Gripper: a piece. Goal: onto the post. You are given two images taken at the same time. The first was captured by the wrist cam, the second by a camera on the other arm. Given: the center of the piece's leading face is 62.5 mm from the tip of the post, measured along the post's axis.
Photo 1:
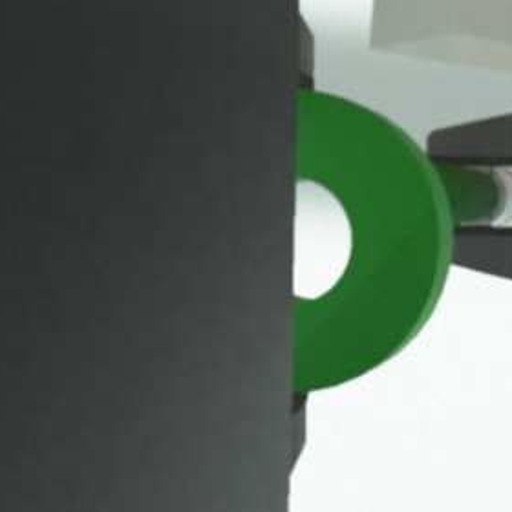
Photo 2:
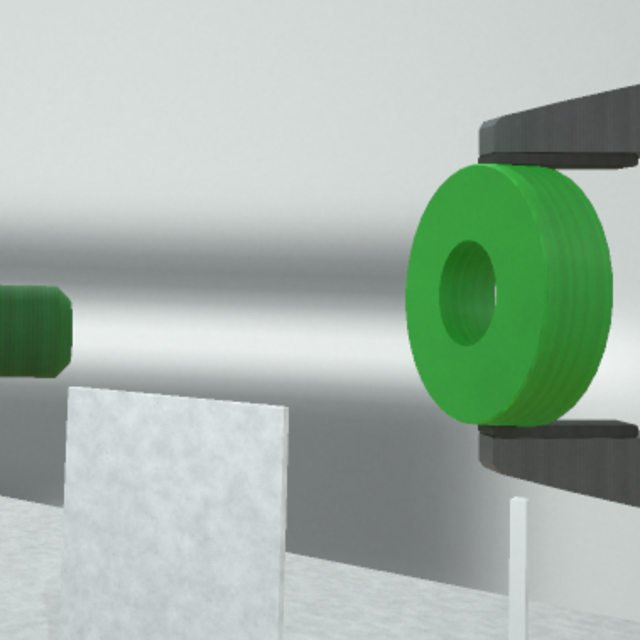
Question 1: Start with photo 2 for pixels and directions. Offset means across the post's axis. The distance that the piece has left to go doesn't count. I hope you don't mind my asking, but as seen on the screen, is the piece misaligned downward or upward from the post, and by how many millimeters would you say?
Upward, 6.8 mm
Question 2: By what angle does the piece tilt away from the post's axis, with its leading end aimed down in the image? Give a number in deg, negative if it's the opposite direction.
-1.4
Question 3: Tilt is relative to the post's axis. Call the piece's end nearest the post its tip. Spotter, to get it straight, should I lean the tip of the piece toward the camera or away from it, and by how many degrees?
Away from the camera, 1.9°
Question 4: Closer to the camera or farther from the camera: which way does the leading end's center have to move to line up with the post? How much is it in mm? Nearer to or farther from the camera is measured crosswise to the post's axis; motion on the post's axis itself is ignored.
closer, 6.3 mm
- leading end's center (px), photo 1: (313, 239)
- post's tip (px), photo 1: (435, 195)
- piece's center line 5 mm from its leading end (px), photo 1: (302, 239)
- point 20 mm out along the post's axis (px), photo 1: (417, 194)
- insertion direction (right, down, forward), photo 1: [0.20, 0.03, 0.98]
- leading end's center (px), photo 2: (465, 293)
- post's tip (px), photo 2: (69, 332)
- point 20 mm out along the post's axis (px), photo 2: (206, 334)
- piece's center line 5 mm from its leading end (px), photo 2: (496, 294)
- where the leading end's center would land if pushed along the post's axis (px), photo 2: (66, 285)
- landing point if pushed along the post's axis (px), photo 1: (403, 227)
